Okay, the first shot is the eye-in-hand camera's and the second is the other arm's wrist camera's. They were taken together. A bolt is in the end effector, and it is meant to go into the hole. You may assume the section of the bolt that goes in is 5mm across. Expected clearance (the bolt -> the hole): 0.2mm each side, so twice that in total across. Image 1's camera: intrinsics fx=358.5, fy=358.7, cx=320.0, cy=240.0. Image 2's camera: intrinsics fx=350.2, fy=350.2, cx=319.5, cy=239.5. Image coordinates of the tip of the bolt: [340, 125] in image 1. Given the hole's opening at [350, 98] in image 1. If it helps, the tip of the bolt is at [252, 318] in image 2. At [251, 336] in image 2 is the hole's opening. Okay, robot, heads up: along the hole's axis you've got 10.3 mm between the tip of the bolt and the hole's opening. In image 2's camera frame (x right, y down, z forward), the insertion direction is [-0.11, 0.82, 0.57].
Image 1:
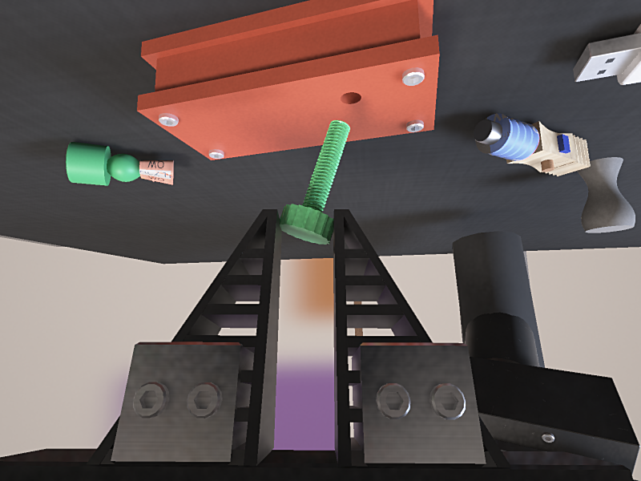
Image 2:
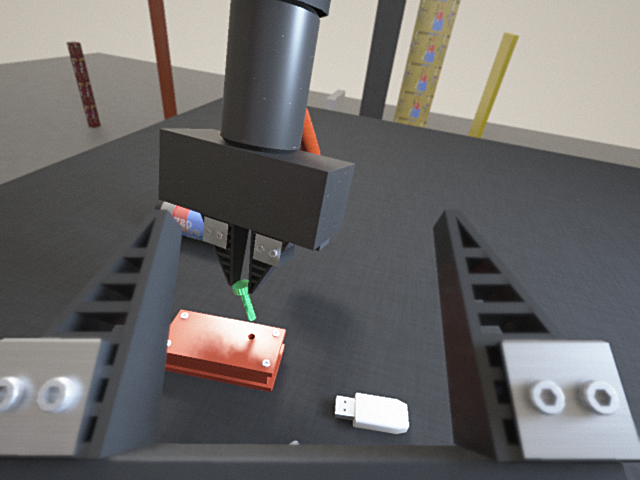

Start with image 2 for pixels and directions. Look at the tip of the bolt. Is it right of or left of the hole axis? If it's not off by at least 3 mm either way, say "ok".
ok
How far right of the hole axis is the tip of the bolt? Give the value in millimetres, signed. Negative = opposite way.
0.3
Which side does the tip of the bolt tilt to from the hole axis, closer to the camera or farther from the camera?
closer
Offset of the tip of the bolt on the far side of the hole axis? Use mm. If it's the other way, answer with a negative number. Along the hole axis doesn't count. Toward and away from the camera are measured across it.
6.5
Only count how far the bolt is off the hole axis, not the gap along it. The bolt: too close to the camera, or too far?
Too far
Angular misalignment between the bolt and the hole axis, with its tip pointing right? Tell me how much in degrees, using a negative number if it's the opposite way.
14
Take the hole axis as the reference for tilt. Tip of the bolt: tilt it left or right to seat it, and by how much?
Left by 14°
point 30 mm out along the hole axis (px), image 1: [354, 213]
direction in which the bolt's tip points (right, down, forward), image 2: [0.17, 0.89, 0.41]
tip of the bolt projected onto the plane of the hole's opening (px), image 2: [252, 328]
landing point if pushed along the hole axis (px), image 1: [339, 85]
